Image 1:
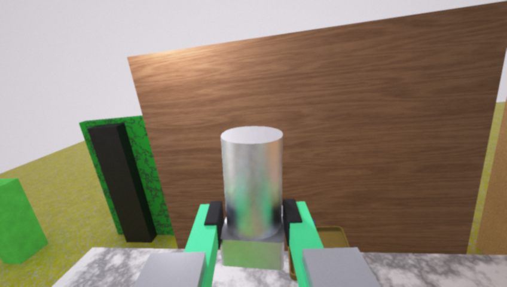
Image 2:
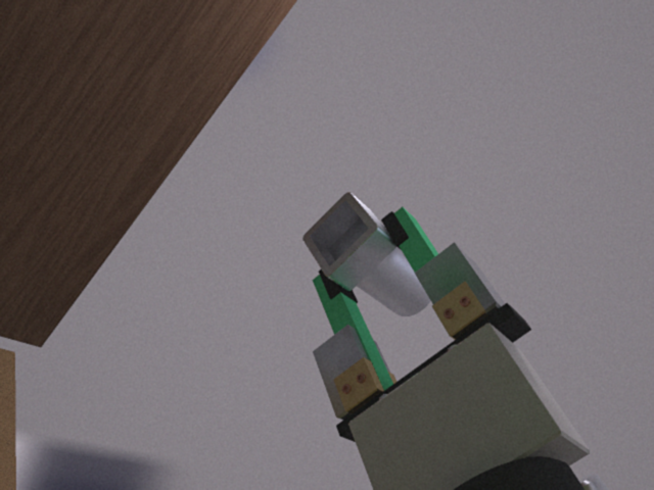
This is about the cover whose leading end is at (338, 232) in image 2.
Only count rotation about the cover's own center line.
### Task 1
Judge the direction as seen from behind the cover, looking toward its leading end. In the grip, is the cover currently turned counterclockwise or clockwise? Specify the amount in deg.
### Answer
7° clockwise

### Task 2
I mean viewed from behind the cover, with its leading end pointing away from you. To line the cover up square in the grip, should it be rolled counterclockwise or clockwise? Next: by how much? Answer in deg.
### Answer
7° counterclockwise

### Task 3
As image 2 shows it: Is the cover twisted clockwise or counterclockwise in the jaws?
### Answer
counterclockwise
